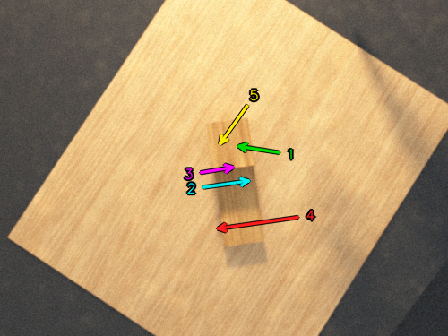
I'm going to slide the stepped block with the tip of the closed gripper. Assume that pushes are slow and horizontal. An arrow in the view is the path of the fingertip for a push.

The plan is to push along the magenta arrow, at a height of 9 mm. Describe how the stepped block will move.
It slides along with almost no turn.
